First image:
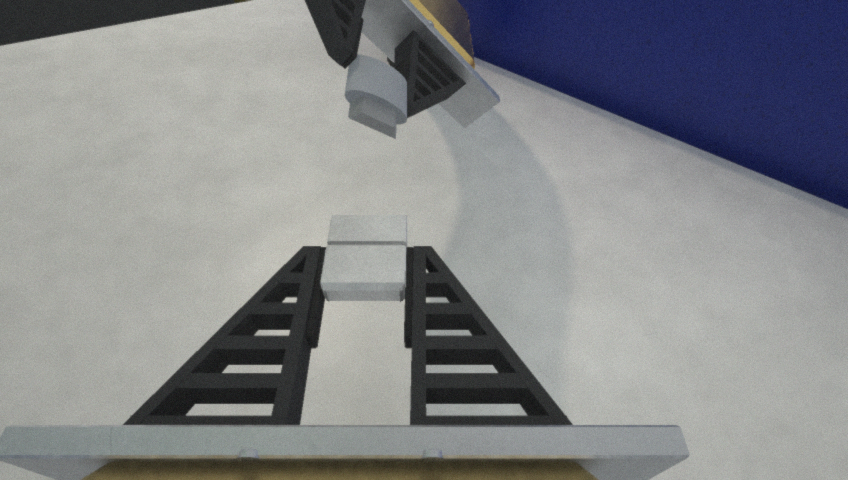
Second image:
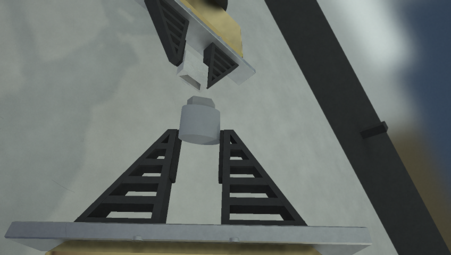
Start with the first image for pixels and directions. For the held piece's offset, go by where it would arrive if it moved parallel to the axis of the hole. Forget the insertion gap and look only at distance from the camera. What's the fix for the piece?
Move it away from the camera.

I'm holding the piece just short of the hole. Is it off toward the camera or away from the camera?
It's off toward the camera.

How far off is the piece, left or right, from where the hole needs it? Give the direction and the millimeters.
1 mm left

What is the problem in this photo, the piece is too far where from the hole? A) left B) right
A

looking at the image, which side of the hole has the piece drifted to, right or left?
left
